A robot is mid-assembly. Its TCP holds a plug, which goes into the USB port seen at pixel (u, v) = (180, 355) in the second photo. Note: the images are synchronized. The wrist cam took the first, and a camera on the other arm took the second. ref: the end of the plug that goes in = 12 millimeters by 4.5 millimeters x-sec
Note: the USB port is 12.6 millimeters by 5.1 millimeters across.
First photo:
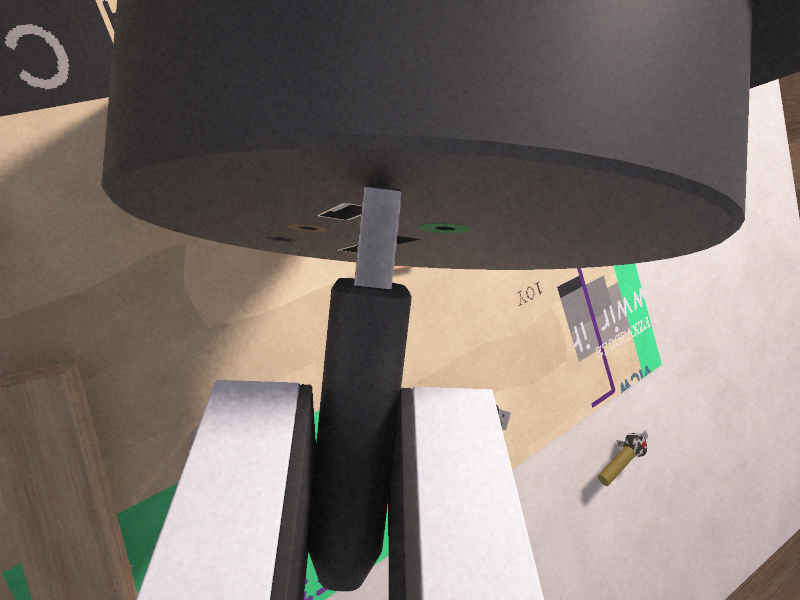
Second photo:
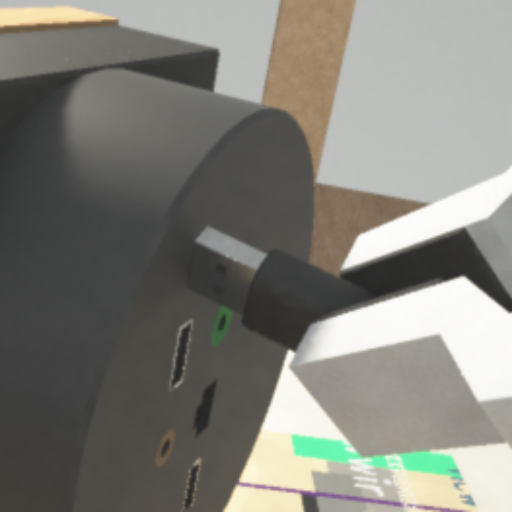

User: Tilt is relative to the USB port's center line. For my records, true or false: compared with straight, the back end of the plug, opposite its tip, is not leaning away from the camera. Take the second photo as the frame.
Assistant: False
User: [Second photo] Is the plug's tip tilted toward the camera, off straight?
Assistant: Yes.
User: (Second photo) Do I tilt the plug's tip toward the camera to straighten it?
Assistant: No.
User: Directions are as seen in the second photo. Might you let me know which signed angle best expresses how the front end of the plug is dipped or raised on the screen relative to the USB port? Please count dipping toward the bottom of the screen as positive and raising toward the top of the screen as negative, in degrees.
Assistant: -8°
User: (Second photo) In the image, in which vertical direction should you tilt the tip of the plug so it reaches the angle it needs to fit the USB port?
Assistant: Down
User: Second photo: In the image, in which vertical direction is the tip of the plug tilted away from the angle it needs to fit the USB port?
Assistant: Up
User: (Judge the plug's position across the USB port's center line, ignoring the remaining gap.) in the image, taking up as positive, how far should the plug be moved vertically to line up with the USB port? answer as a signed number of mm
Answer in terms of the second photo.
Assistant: -18 mm
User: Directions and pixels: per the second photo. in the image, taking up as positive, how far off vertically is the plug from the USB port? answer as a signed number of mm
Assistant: +18 mm
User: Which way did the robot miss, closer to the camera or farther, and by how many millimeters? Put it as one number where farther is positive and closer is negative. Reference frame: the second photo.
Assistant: -12 mm
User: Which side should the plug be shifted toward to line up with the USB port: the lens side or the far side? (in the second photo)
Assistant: the far side
